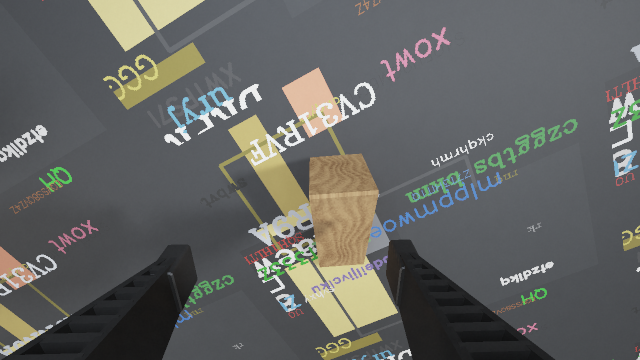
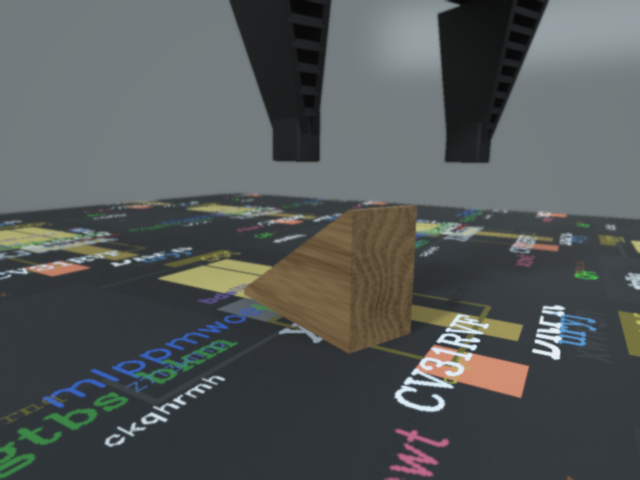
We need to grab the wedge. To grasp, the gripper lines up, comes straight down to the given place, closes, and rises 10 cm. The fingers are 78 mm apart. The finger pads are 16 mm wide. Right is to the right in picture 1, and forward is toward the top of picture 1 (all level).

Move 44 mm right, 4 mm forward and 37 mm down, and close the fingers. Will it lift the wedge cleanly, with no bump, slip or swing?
Yes.

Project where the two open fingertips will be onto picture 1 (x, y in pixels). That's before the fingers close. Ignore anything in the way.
[304, 207] and [455, 204]

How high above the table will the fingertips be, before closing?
25 mm

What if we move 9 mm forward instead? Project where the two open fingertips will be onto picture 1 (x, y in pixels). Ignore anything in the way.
[190, 243] and [389, 239]

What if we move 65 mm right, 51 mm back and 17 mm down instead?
[345, 317] and [491, 313]

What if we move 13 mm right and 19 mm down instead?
[237, 234] and [404, 231]

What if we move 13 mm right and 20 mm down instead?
[238, 233] and [404, 230]
